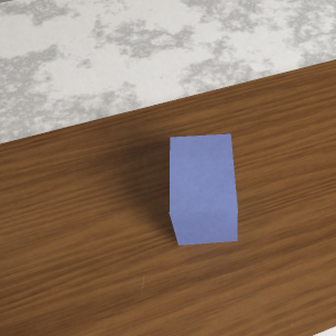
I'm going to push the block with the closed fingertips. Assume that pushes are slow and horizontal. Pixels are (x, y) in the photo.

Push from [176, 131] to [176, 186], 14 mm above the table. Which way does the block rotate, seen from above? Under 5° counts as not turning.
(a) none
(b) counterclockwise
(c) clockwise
b
